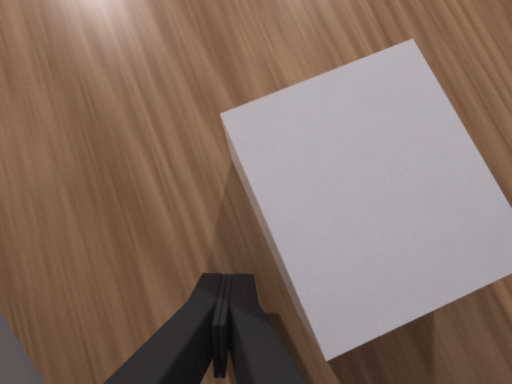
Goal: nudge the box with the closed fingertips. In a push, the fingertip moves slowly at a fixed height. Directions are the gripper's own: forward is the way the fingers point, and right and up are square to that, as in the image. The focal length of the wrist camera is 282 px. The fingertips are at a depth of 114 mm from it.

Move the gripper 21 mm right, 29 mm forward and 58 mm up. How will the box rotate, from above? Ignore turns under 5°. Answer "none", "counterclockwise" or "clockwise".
clockwise

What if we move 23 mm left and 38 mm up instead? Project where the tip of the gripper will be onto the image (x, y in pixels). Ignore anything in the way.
[164, 205]

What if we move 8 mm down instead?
[227, 312]
